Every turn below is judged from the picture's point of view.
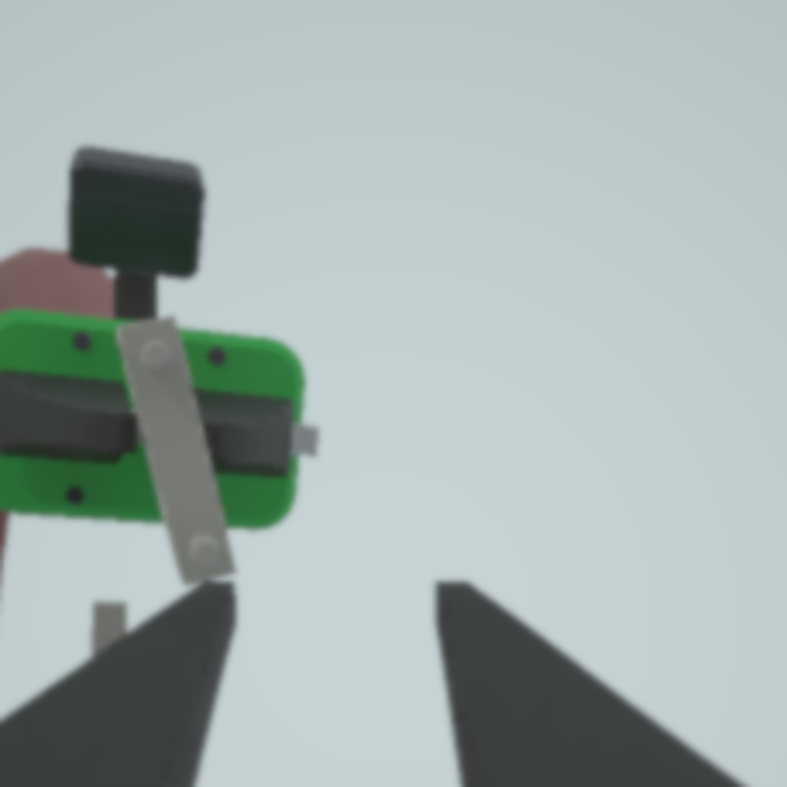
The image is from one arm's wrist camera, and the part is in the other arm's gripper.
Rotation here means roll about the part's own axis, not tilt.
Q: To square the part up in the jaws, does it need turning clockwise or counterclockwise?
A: clockwise
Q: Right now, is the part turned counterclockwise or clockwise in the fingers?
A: counterclockwise
